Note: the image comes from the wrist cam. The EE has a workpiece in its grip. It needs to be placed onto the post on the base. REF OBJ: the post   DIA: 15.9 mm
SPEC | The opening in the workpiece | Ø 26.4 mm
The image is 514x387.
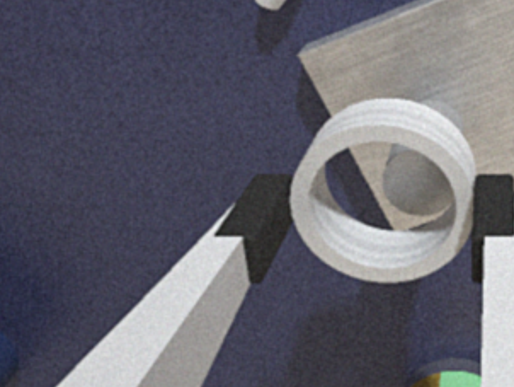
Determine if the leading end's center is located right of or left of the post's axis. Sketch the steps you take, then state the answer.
Leading end at [392, 174], post at [420, 183]
Gap along the axis ≈ 5.8 mm
Pushed straight on, it lands at [396, 159]
Its miss has a component of 28.5 px left
Scale that way ≈ 4.88 px/mm
Offset = 28.5 / 4.88 = 5.8 mm
=> left
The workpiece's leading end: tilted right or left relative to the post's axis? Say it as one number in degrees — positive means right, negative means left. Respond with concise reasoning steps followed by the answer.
Leading end at [392, 174]
10 mm back along its center line: [383, 203]
If it were straight, that would be at [383, 203]
The difference has a component of 0.1 px right
At about 5.59 px/mm, that's 0.1 / 5.59 = 0.0 mm
Its back end leans asin(0.0 / 10) = 0° that way
=> 0
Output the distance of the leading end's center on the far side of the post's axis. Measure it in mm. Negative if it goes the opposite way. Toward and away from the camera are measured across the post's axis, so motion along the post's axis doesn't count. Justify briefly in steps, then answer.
Leading end at [392, 174], post at [420, 183]
Gap along the axis ≈ 5.8 mm
Pushed straight on, it lands at [396, 159]
Its miss has a component of 18.5 px towards the camera
Scale that way ≈ 4.24 px/mm
Offset = 18.5 / 4.24 = 4.4 mm
=> -4.4
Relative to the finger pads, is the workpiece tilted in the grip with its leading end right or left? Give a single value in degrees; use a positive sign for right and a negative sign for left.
0
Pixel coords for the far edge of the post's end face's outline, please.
[411, 215]
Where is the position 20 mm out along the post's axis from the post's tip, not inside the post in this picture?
[407, 245]
